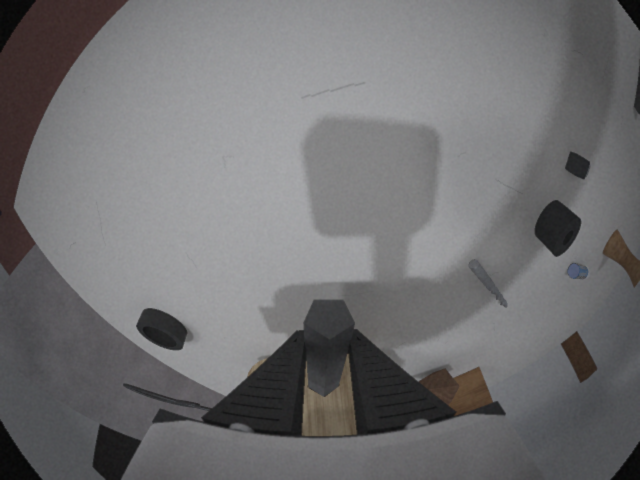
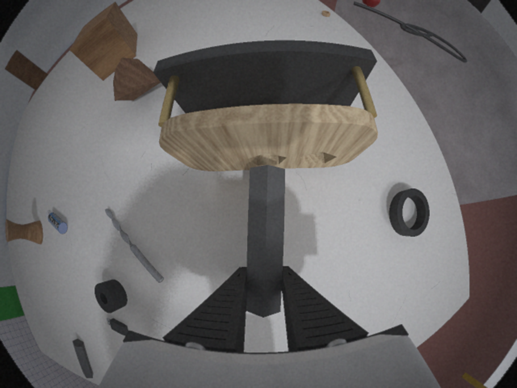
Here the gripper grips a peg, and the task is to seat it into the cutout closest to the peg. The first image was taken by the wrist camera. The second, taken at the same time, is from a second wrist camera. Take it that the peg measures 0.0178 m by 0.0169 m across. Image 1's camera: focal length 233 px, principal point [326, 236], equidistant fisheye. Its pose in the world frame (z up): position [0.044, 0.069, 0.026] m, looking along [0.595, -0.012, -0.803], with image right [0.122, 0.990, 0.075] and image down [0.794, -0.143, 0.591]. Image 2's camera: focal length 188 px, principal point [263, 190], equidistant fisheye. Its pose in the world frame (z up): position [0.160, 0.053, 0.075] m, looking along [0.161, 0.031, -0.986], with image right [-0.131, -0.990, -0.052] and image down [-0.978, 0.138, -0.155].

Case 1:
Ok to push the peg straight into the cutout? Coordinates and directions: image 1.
Not yet. Swing the peg's tail end 3° to the left, pivoting on its tip. Twist it 3° anticlockwise, as seen from its tail end. Move the peg 3 mm further from the camera. Then slide it straight in.
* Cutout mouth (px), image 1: [323, 381]
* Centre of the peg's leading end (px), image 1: [323, 382]
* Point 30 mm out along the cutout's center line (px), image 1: [321, 364]
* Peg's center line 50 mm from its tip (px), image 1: [326, 347]
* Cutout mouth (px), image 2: [267, 160]
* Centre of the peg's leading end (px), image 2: [267, 169]
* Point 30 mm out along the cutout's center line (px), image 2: [269, 216]
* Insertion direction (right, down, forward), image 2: [-0.03, -0.99, 0.16]
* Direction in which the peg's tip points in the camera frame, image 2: [0.03, -0.99, 0.15]
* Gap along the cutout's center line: 6 mm
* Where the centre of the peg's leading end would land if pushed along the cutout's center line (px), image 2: [267, 158]
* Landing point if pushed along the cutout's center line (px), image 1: [323, 385]
